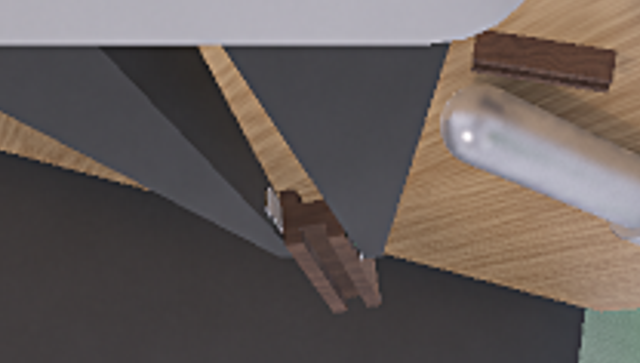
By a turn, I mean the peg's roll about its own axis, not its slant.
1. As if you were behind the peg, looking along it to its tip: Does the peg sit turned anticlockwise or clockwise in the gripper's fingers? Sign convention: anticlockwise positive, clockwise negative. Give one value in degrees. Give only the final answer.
11
